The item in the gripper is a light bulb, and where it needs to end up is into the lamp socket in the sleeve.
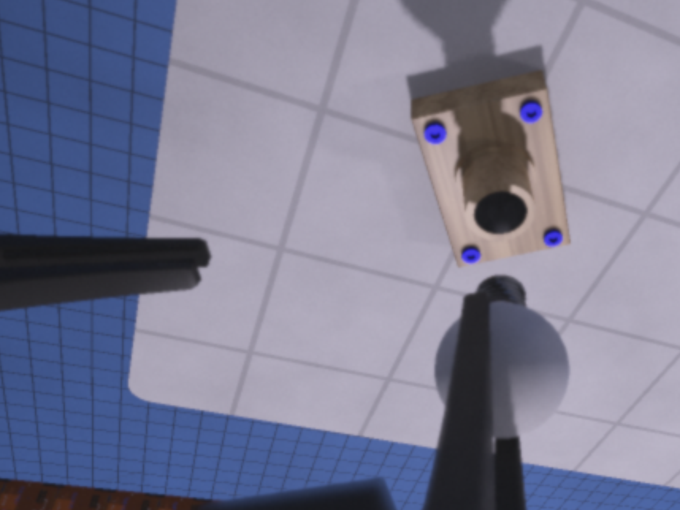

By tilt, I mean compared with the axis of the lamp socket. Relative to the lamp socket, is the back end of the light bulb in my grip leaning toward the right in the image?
No
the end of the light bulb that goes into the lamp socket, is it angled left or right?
right
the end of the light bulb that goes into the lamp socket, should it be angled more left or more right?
left
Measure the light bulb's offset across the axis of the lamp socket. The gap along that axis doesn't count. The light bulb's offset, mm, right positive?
-3.4 mm
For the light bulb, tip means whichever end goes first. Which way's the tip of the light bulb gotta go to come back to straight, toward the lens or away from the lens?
Toward
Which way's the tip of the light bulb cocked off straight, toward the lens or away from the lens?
Away
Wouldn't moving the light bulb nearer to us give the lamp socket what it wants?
Yes
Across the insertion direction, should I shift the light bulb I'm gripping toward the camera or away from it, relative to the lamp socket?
I should shift it toward the camera.
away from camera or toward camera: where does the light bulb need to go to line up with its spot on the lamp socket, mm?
toward camera, 7.8 mm
